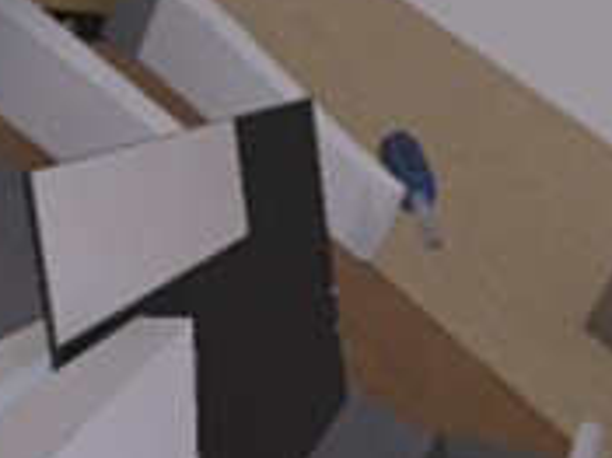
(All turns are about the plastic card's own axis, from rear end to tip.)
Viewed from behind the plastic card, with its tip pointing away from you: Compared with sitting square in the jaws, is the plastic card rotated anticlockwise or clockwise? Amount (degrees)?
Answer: Anticlockwise, 6 deg

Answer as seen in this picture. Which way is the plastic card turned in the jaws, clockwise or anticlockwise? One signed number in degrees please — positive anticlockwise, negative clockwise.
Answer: 6

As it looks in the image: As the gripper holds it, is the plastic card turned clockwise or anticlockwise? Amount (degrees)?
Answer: Anticlockwise, 6 deg
